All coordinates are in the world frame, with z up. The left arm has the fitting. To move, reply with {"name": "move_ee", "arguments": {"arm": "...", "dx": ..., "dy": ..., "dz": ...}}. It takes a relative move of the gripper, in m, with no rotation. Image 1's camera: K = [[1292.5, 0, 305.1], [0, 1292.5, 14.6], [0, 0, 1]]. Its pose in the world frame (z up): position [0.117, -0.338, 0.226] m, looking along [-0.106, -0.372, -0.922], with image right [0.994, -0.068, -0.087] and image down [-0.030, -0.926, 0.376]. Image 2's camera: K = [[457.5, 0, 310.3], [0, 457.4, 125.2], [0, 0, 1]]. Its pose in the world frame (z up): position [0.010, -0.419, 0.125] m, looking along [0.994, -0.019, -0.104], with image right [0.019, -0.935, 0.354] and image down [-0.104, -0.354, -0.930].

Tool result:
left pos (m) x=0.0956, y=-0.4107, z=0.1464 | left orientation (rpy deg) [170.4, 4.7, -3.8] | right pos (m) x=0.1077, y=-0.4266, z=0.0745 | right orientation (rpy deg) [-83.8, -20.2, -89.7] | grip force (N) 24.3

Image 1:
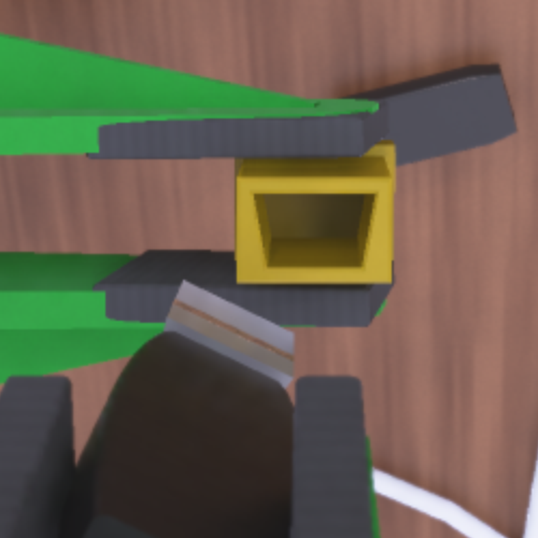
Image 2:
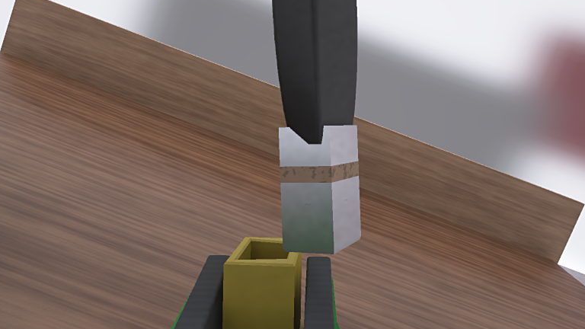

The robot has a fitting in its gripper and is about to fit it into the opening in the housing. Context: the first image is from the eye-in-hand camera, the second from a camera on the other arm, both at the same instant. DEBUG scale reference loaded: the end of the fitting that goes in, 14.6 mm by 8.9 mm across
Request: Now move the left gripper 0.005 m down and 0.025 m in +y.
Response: {"name": "move_ee", "arguments": {"arm": "left", "dx": 0.0000, "dy": 0.0250, "dz": -0.0050}}
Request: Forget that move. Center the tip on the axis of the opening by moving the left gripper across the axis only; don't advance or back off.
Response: {"name": "move_ee", "arguments": {"arm": "left", "dx": 0.0114, "dy": 0.0107, "dz": -0.0050}}
